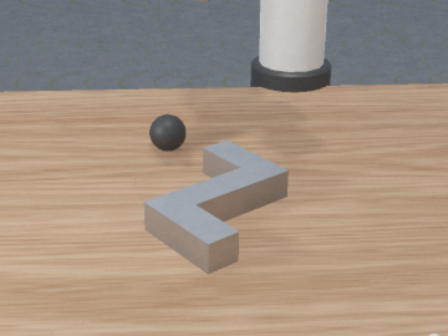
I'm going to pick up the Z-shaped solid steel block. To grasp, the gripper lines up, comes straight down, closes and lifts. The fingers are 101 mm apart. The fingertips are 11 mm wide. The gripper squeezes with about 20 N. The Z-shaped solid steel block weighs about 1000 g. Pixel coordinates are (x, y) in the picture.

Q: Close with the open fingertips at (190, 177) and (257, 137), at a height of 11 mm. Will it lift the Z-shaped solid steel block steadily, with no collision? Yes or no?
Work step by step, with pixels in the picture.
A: Way in: clear.
The fingers overlap it by 12 mm from their tips.
Width at the pads: 29 mm
Once gripped, the pads press on it about 10° from head-on.
Weight: about 1000 g
Center of mass: (219, 199), 72 mm horizontally from the middle of where it's gripped
That's more twist than the pads can resist.
Answer: No
